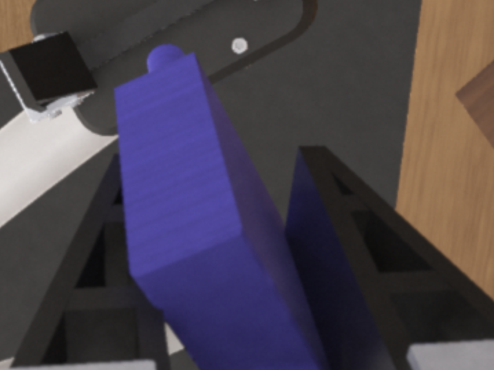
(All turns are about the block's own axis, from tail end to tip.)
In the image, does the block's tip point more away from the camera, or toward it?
Away
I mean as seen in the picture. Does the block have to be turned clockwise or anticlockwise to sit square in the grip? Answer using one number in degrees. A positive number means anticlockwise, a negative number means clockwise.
-27
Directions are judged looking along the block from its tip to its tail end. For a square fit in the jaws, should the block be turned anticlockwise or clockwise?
Anticlockwise
